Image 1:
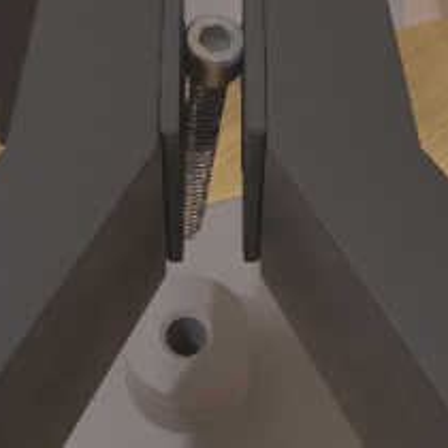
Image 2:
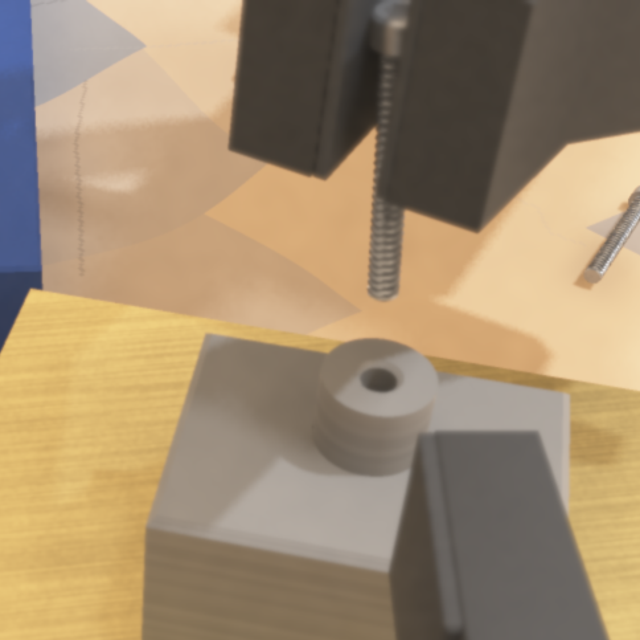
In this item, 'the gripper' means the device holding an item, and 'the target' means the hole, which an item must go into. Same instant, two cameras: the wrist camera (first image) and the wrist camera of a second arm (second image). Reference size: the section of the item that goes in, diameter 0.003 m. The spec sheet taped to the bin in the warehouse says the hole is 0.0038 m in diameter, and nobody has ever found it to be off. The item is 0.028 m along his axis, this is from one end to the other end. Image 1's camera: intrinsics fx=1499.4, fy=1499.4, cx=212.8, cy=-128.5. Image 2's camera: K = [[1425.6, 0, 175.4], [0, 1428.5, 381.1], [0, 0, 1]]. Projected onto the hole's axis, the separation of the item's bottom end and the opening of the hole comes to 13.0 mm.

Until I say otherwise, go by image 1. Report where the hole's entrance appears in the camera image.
(186, 333)

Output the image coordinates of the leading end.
(184, 225)

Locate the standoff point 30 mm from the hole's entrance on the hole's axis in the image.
(181, 159)

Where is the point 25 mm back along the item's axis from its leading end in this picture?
(212, 59)

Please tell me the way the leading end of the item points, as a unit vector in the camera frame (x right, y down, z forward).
[-0.09, 0.66, 0.74]

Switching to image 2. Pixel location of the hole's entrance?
(379, 376)

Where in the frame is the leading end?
(383, 293)

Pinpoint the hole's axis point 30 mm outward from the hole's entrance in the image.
(427, 113)

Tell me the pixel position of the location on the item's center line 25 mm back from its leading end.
(398, 40)

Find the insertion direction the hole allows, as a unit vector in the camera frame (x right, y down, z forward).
[-0.04, 0.74, 0.67]

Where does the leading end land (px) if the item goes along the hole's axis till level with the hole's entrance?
(364, 397)

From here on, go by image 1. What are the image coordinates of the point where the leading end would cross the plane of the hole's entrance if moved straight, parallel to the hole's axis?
(186, 295)

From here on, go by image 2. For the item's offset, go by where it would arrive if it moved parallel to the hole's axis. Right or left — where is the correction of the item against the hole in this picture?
Right

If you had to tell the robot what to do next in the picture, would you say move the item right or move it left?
I'd say move it right.

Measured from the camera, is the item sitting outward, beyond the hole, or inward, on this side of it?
Inward

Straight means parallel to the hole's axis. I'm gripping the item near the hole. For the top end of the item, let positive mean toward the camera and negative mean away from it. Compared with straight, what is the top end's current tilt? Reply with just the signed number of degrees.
-2

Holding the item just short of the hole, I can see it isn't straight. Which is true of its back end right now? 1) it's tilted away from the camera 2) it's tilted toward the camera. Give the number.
1

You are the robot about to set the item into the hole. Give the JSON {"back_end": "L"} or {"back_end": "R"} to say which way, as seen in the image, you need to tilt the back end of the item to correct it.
{"back_end": "R"}
